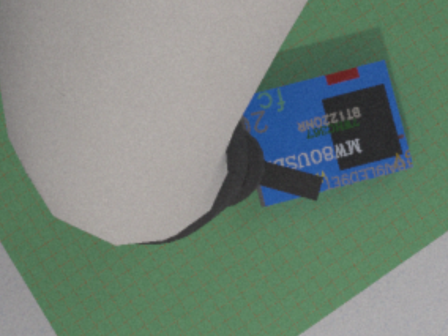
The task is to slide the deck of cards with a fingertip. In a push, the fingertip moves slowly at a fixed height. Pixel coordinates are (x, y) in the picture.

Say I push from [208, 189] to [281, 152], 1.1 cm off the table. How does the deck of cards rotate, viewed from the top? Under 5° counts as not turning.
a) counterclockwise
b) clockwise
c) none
c
